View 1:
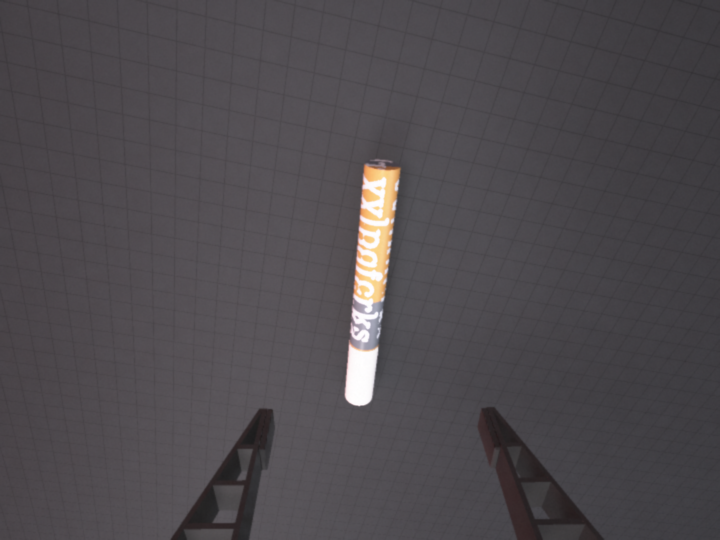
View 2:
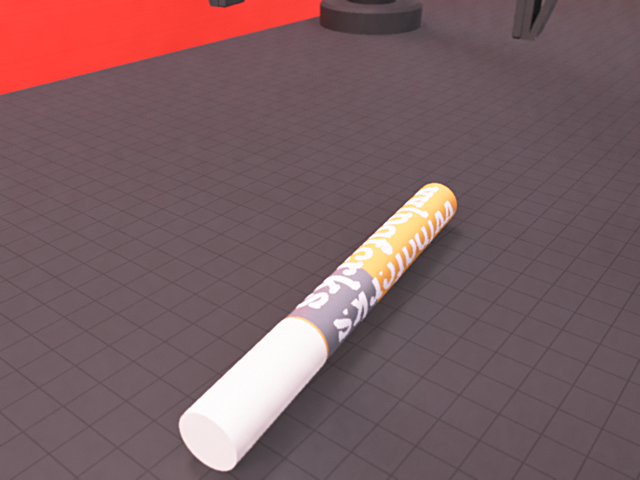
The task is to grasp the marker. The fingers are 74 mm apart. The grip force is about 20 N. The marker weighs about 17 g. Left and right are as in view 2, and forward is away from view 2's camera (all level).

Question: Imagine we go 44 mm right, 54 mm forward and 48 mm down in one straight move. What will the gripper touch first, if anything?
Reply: Nothing
